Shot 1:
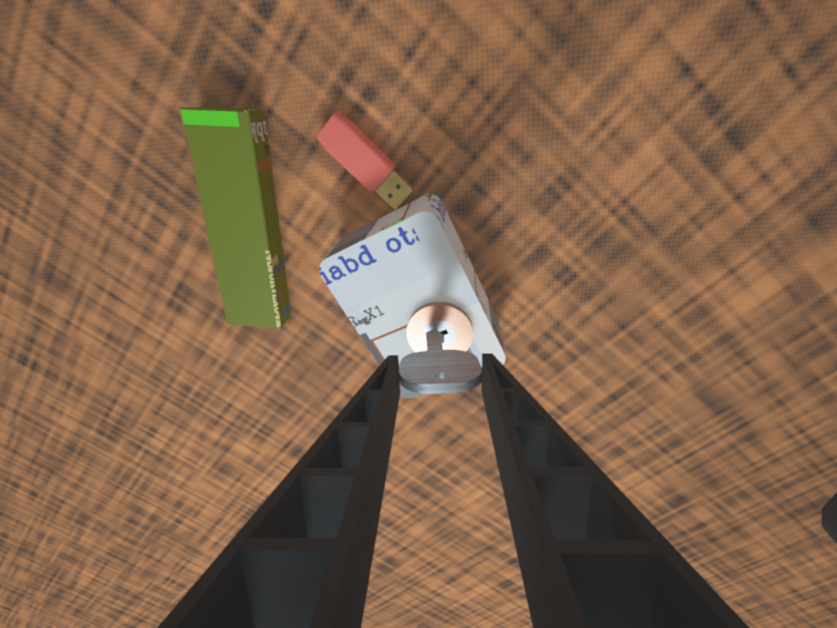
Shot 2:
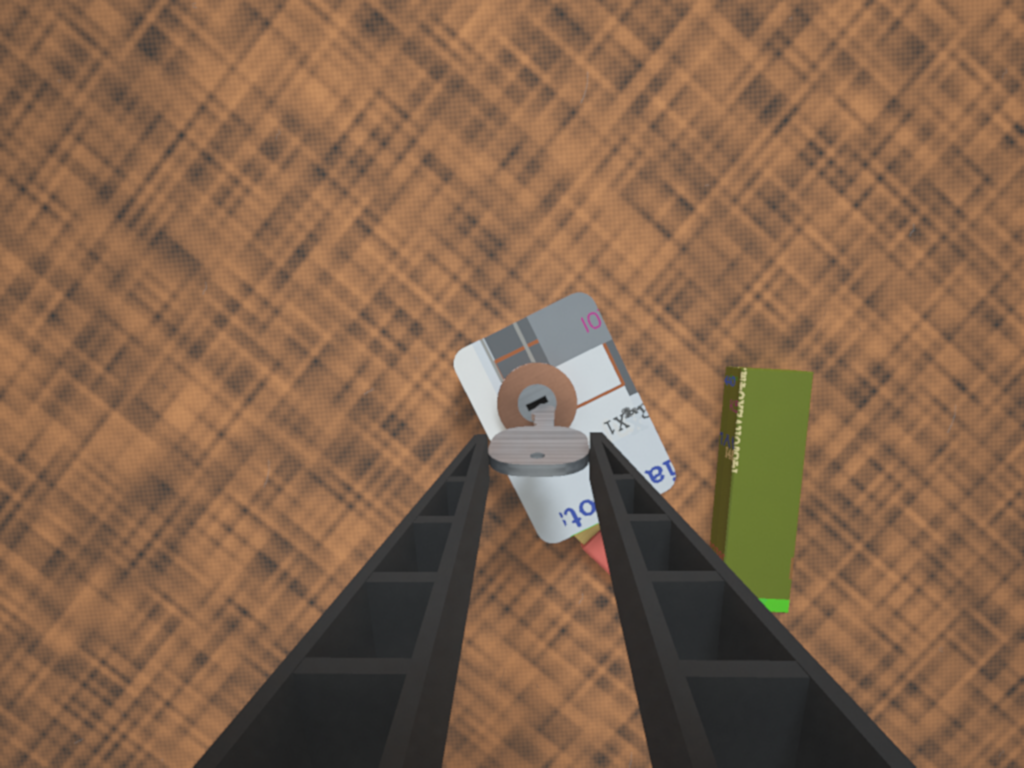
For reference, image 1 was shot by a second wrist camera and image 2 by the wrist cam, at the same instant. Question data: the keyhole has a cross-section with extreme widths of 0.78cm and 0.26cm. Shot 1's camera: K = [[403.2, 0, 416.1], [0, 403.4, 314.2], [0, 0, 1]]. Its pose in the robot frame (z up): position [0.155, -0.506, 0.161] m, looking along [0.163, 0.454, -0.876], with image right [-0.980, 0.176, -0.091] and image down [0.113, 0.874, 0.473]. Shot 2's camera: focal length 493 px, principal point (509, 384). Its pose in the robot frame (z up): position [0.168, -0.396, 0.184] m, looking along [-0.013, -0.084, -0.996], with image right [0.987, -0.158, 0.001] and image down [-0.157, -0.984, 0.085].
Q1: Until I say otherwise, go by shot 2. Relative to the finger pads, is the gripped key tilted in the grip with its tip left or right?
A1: Right
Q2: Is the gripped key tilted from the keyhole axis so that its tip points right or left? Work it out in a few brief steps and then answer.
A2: Tip at (543, 407)
50 mm back along its center line: (536, 469)
If it were straight, that would be at (557, 433)
The difference has a component of 20.2 px left
At about 3.97 px/mm, that's 20.2 / 3.97 = 5.1 mm
Its tail end leans asin(5.1 / 50) = 6° that way, so its tip points right
Final answer: Right
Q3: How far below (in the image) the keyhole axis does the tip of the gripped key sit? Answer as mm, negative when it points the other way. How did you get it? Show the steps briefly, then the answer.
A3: Tip at (543, 407), keyhole at (537, 403)
Gap along the axis ≈ 0.5 mm
Pushed straight in, it lands at (543, 407)
Its miss has a component of 3.8 px toward the bottom of the picture
Scale that way ≈ 2.82 px/mm
Offset = 3.8 / 2.82 = 1.3 mm
Final answer: 1.3
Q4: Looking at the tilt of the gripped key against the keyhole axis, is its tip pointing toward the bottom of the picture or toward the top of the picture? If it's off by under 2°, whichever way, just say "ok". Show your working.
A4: Tip at (543, 407)
50 mm back along its center line: (536, 469)
If it were straight, that would be at (557, 433)
The difference has a component of 36.5 px toward the bottom of the picture
At about 3.91 px/mm, that's 36.5 / 3.91 = 9.3 mm
Its tail end leans asin(9.3 / 50) = 11° that way, so its tip points toward the top of the picture
Final answer: Up
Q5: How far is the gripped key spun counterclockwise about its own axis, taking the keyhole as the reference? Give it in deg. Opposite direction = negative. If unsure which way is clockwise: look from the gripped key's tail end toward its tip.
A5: -24
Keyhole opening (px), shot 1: (439, 334)
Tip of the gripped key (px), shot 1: (434, 332)
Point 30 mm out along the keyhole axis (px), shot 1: (436, 376)
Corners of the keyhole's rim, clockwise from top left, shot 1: (430, 335), (446, 328), (449, 333), (432, 339)
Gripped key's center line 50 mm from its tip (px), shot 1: (442, 387)
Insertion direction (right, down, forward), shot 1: [0.09, -0.47, 0.88]
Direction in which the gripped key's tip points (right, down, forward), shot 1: [-0.01, -0.30, 0.95]
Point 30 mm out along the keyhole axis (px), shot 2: (542, 416)
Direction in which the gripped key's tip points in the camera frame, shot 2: [0.10, -0.27, 0.96]
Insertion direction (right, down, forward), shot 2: [0.00, -0.09, 1.00]
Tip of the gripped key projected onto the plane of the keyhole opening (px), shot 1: (434, 331)
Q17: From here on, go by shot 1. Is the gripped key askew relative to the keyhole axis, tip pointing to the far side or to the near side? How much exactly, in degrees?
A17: Far side, 11°
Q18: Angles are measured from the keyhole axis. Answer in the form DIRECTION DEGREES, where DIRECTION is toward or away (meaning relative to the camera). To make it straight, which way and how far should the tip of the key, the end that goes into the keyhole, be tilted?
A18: toward 11
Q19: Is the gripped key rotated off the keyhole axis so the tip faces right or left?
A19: Left
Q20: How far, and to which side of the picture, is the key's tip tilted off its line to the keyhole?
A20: 5° to the left
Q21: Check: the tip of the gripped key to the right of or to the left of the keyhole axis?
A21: Left
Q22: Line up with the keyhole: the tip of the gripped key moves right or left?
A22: Right
